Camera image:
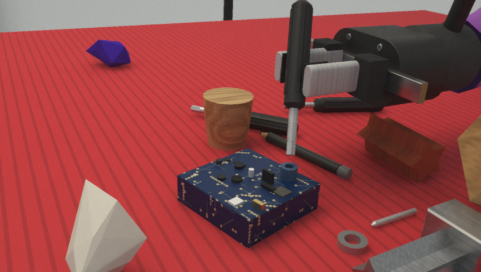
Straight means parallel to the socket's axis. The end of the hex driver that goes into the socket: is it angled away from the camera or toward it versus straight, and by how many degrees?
Toward the camera, 35°
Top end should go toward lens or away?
toward
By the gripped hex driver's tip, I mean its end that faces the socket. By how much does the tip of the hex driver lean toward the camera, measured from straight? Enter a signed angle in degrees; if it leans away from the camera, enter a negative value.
35°
